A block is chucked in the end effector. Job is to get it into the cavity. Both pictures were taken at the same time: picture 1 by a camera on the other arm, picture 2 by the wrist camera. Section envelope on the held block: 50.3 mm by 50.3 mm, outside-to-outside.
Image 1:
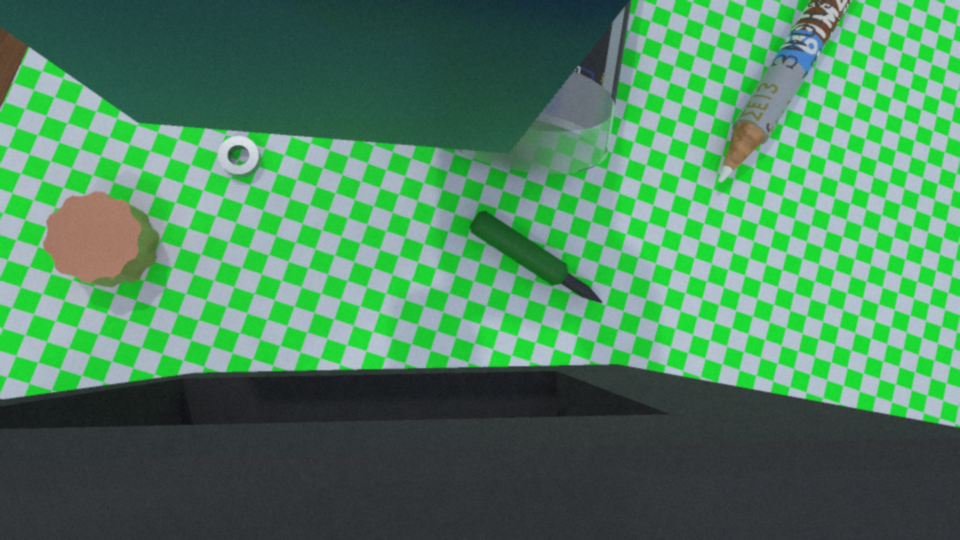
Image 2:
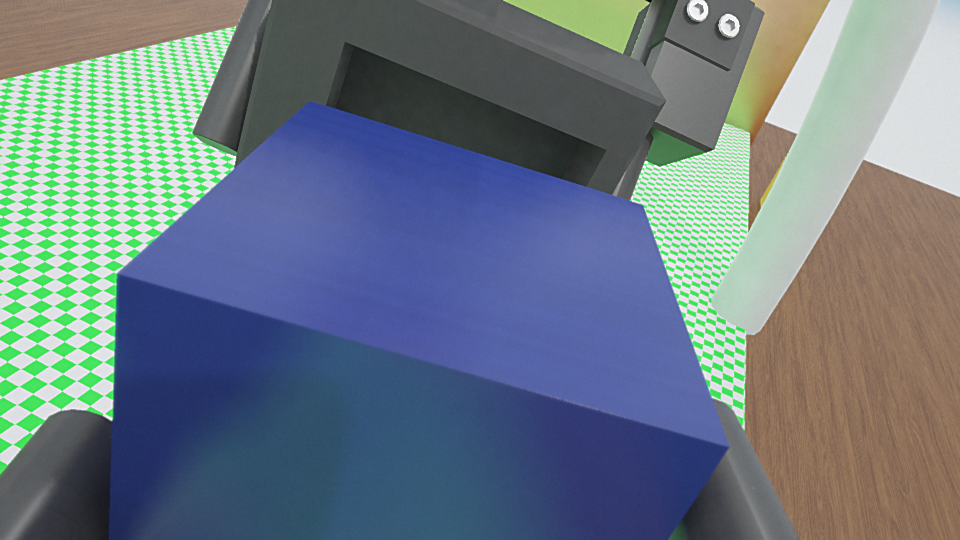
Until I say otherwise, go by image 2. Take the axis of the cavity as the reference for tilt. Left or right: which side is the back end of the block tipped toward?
Left

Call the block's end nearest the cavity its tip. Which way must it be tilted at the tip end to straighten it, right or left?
left

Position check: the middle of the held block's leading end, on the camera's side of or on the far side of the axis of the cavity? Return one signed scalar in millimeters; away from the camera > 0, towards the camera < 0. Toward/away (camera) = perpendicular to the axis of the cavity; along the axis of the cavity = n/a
-2.2

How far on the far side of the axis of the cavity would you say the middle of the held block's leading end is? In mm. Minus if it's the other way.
-2.2

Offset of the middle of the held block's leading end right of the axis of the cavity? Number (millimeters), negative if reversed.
3.0

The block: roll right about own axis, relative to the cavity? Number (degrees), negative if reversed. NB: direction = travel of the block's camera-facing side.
-6

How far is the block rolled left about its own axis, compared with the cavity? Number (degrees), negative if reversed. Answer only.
6

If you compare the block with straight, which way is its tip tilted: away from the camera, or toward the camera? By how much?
Away from the camera, 3 degrees

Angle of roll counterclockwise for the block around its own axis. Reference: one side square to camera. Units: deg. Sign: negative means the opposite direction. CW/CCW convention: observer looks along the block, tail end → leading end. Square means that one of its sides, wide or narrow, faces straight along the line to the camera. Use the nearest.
-3

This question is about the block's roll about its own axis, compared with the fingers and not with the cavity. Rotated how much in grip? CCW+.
-18°

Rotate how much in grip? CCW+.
+18°
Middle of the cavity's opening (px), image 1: (335, 389)
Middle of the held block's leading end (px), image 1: (306, 79)
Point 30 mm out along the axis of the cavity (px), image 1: (335, 100)
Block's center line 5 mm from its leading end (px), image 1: (309, 30)
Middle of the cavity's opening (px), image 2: (432, 213)
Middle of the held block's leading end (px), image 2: (435, 295)
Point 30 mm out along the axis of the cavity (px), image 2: (416, 298)
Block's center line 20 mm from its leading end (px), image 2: (416, 370)
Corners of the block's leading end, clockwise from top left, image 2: (309, 100), (643, 204), (532, 444), (263, 370)
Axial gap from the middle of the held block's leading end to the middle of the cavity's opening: 31.3 mm
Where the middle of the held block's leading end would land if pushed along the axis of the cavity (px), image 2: (448, 206)
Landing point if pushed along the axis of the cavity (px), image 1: (304, 392)

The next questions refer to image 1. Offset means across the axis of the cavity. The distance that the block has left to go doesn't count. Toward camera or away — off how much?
2.3 mm toward the camera.

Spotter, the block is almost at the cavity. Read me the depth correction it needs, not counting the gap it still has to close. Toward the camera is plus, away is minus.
-2.3 mm

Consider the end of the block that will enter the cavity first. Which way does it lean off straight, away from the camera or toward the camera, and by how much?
Away from the camera, 3°

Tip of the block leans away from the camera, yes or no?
Yes

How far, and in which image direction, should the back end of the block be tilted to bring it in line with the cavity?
3° to the left
